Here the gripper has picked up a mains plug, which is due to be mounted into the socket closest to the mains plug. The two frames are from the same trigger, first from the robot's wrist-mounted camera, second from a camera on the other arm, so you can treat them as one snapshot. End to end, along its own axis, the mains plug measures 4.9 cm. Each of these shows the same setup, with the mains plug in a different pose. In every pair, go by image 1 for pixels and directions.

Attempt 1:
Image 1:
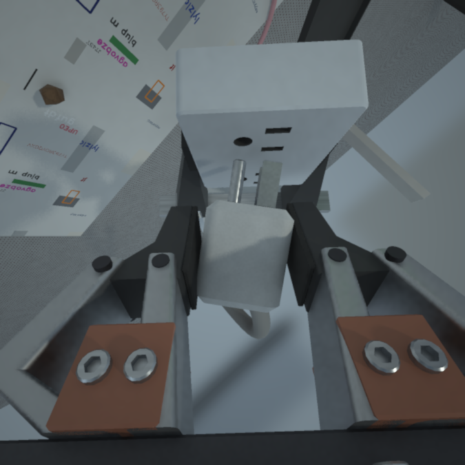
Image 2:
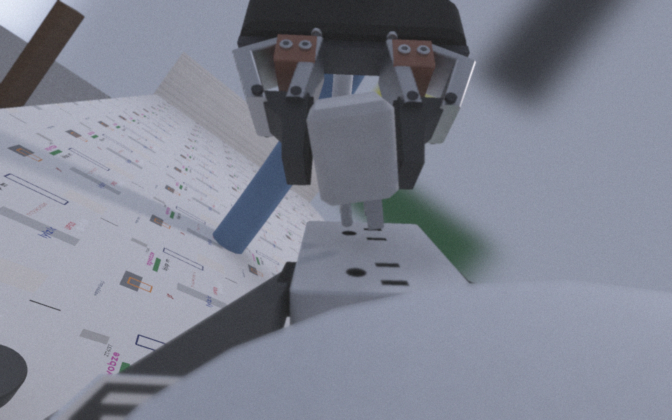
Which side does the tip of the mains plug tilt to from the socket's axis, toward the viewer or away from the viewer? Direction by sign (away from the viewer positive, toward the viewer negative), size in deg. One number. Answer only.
-10

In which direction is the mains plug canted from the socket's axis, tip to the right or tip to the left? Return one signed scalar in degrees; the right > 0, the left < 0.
+12

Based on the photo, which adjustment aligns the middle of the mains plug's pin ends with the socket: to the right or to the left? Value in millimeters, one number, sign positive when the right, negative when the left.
+1.7

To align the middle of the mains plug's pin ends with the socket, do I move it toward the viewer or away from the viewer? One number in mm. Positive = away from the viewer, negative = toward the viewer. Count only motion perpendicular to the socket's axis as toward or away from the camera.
-3.9

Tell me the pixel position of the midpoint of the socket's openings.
[260, 141]

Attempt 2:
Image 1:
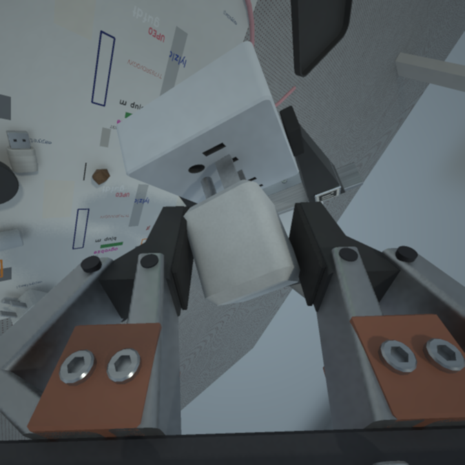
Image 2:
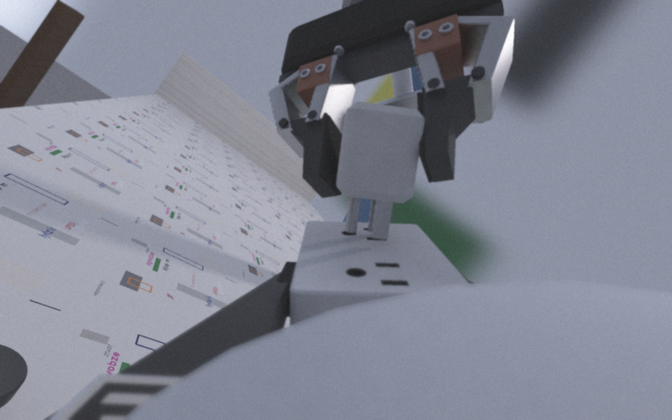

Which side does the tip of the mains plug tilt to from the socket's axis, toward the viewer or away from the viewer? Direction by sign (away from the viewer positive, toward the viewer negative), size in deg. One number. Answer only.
+8

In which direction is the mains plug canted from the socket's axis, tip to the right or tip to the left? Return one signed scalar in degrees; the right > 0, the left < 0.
-3

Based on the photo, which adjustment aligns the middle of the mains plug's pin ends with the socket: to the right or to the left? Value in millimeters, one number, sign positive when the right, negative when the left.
-2.1

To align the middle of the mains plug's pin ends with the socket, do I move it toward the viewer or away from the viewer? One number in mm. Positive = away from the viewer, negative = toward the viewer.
-5.9

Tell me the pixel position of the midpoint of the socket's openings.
[209, 162]
